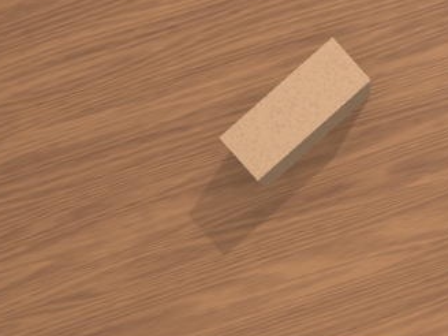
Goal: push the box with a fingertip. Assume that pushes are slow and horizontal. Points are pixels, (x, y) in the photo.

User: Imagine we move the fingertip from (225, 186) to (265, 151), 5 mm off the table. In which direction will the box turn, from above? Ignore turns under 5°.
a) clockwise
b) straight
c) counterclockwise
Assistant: b
